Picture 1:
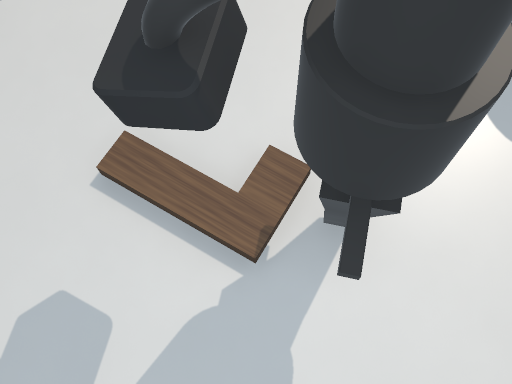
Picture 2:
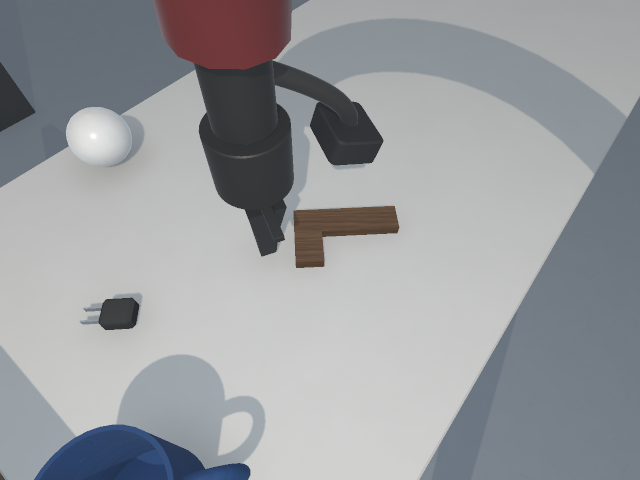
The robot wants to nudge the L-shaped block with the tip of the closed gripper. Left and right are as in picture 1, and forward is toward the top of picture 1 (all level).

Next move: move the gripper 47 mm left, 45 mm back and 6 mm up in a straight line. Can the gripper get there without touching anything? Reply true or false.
true
